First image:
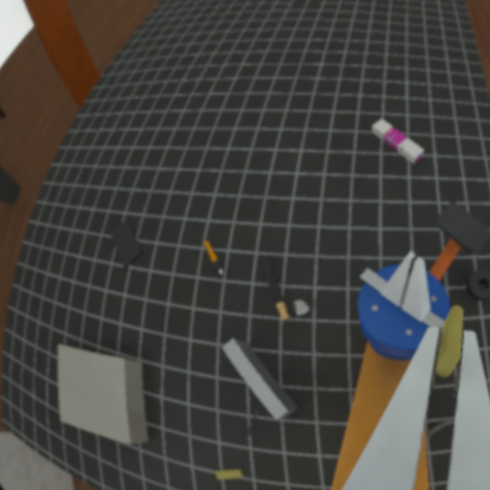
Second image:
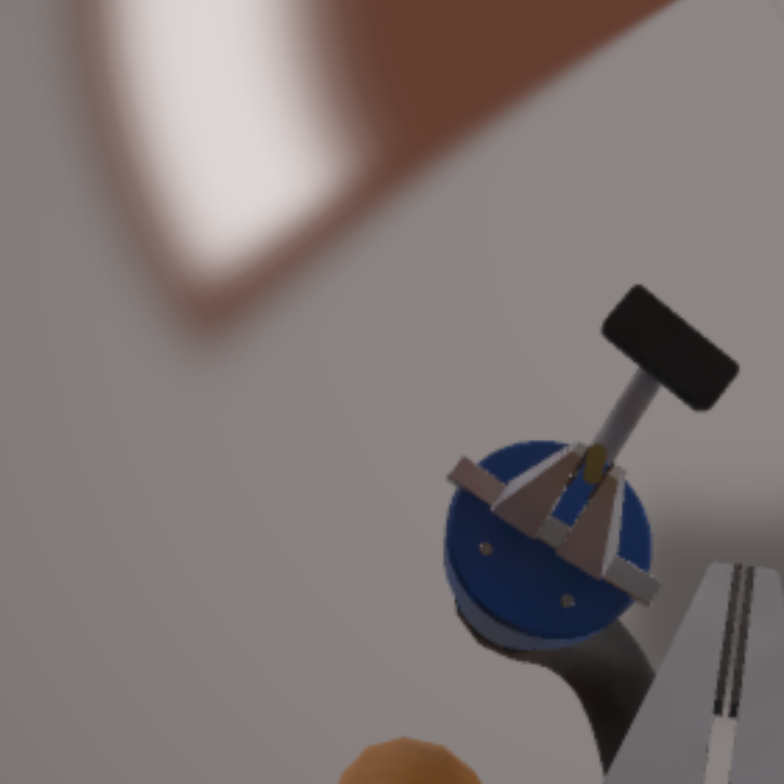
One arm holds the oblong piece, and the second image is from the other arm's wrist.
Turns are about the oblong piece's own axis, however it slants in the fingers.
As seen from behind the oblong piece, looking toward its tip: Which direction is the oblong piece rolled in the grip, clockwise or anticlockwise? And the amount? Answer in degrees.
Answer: Clockwise, 18 degrees

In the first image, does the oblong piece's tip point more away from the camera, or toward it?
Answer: Away

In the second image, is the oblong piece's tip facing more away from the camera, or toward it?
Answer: Toward

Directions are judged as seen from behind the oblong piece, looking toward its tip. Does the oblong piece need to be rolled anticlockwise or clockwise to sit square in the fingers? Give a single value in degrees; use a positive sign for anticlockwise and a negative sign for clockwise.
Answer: 18

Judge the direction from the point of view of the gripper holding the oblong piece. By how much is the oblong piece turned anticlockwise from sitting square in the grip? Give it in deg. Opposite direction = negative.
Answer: -18
